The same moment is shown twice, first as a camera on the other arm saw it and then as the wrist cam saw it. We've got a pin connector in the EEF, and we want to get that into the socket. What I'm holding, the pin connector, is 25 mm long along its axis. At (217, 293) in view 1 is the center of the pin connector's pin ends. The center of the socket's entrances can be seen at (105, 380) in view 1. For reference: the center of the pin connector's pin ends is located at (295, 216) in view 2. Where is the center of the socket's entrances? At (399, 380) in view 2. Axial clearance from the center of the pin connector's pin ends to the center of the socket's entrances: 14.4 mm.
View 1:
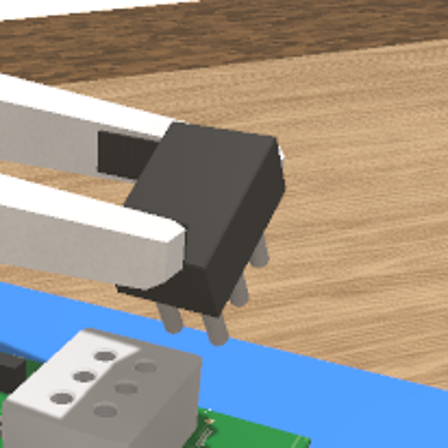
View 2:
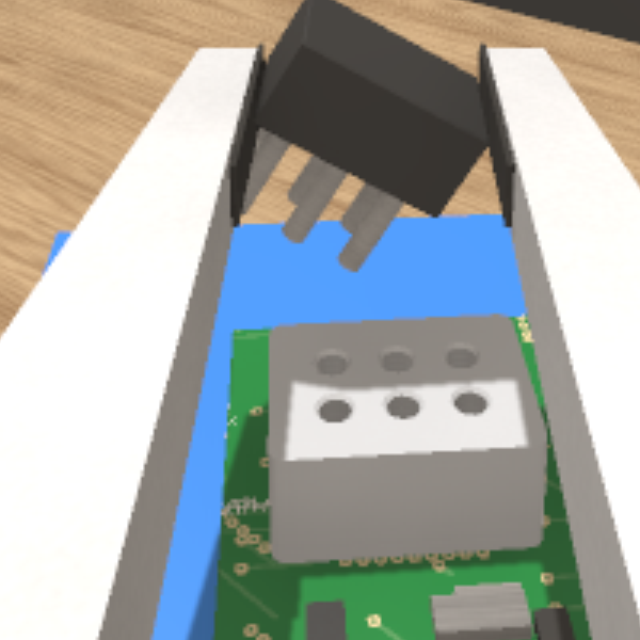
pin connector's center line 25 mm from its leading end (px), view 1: (187, 191)
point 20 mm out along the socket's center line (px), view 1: (108, 273)
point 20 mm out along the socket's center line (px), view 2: (401, 235)
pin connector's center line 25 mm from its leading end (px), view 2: (395, 63)
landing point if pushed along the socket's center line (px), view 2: (297, 313)
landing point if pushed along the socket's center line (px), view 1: (209, 369)

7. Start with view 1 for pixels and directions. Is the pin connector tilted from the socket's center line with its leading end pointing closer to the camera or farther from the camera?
farther

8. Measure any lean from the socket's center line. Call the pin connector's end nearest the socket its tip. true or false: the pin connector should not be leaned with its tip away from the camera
true

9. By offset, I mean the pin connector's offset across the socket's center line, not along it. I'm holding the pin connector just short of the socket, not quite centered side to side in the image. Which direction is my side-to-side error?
Rightward.

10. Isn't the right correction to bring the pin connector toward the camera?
Yes

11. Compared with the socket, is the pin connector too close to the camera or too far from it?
Too far

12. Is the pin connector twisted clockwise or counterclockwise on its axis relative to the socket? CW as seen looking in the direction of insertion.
clockwise

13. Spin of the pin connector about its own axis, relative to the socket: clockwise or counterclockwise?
clockwise

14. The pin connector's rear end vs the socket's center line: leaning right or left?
left

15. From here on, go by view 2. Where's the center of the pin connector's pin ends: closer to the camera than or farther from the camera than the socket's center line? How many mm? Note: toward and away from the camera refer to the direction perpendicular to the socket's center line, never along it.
farther, 13 mm

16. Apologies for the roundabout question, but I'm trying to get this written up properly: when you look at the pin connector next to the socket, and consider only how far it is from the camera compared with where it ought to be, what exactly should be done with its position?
Move it closer to the camera
